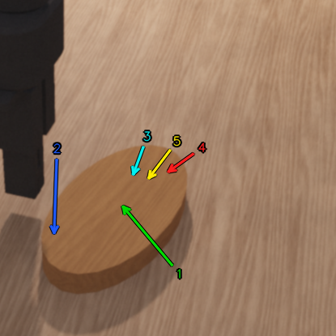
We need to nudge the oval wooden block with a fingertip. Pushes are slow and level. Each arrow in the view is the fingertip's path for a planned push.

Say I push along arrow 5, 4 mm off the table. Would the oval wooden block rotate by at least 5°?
No.
